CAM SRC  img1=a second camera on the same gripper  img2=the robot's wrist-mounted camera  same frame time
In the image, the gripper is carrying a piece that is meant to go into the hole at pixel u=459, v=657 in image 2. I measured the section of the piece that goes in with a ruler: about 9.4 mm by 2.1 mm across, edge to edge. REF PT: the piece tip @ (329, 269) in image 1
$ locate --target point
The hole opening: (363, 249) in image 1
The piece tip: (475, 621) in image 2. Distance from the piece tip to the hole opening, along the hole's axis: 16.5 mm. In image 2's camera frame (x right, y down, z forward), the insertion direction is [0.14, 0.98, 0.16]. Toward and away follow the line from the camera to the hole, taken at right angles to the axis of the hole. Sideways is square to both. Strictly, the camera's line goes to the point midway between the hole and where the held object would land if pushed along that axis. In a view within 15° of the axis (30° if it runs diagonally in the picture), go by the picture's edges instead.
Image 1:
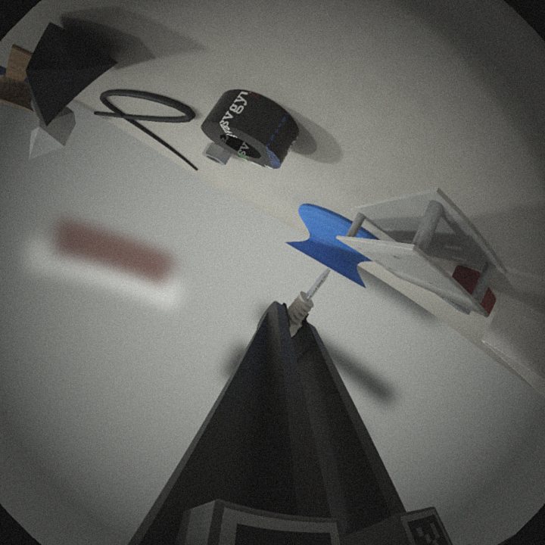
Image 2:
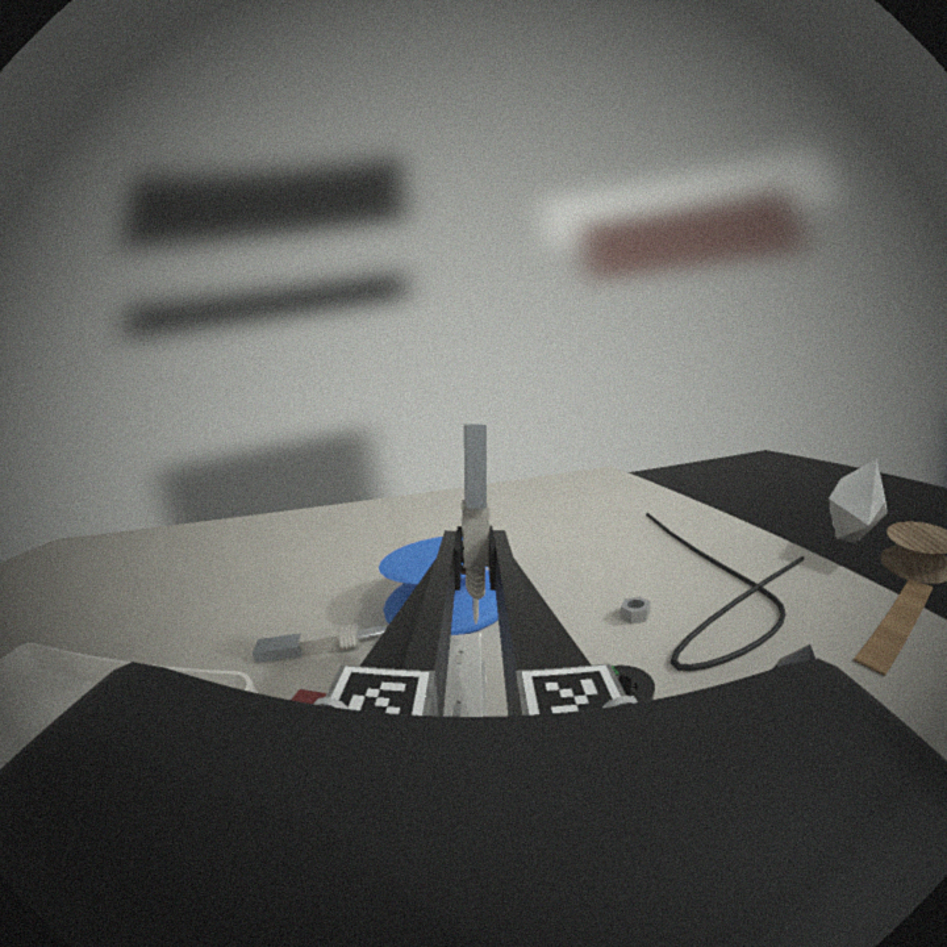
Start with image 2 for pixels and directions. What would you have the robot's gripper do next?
Swing the piece's back end 8° left, pivoting on its tip. Roll it 6° clockwise, as seen from its back end. Move the piece 9.9 mm left and 2.3 mm toward the camera. Then guide it straight in.
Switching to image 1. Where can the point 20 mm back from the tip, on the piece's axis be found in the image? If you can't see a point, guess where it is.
(304, 301)
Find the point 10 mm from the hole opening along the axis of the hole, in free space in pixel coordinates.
(353, 267)
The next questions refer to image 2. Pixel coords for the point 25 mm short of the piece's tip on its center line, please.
(475, 571)
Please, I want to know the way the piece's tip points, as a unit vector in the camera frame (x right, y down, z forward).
[0.01, 0.99, 0.16]
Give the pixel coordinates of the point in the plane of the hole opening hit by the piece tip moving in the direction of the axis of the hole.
(480, 650)
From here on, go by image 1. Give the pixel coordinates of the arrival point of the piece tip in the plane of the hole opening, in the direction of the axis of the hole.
(345, 239)
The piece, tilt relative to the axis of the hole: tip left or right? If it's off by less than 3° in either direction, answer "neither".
Right
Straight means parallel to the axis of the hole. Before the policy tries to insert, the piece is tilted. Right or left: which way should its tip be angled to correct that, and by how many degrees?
Left, 7 degrees
